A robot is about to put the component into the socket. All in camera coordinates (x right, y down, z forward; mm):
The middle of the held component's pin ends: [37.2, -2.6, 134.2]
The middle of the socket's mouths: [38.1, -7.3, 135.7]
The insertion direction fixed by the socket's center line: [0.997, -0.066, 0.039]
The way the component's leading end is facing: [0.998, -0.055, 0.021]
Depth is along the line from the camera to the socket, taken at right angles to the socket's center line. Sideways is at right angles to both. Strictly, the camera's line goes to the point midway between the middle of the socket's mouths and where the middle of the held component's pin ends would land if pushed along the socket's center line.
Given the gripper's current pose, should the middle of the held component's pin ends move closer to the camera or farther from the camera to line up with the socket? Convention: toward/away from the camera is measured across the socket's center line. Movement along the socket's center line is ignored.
Farther

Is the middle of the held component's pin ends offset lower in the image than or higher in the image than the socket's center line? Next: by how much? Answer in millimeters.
5 mm lower

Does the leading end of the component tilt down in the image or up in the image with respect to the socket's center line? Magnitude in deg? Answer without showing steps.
1° down

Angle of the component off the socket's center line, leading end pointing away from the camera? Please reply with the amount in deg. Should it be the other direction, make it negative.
-1
